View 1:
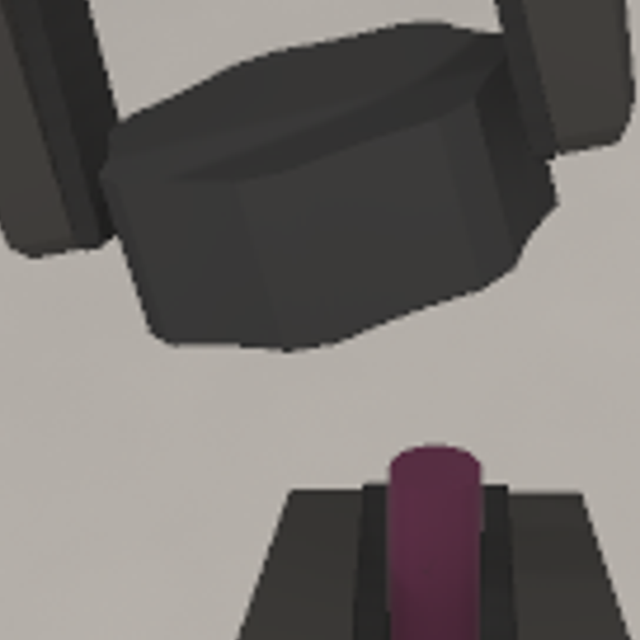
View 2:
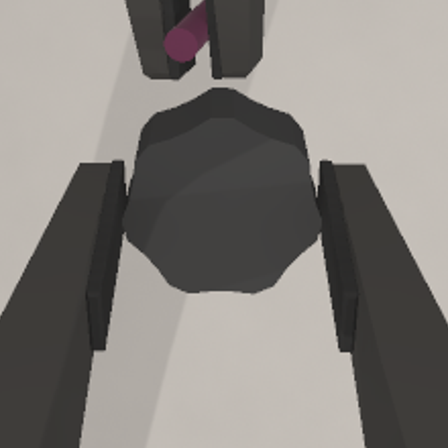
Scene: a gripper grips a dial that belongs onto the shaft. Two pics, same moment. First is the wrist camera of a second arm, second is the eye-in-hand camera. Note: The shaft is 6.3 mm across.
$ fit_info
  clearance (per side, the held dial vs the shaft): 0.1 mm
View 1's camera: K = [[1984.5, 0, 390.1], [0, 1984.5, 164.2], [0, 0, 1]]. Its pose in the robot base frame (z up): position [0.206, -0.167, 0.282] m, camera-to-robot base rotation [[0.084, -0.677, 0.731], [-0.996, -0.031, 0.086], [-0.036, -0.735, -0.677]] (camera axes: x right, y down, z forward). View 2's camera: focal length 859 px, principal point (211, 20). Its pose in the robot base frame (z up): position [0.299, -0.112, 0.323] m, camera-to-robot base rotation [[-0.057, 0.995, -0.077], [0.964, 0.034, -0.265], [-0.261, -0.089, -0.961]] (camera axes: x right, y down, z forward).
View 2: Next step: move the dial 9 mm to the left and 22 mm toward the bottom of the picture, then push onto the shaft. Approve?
Not yet. That move goes the wrong way. Tilt the dial's tail end 15° to the left, pivoting on its leading end. Move the dial 9 mm to the left and 22 mm toward the top of the picture. Then slide it straight on.
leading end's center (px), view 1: (349, 256)
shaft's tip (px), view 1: (435, 467)
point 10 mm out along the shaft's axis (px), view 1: (436, 335)
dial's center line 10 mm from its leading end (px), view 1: (315, 137)
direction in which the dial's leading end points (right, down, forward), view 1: [0.25, 0.92, 0.31]
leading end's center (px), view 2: (221, 173)
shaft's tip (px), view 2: (180, 45)
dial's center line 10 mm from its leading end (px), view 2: (221, 201)
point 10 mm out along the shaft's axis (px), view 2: (163, 63)
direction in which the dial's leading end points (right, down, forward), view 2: [0.01, -0.30, 0.95]
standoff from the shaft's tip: 6 mm
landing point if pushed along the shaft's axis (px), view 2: (229, 159)
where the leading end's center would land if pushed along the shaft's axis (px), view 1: (350, 323)
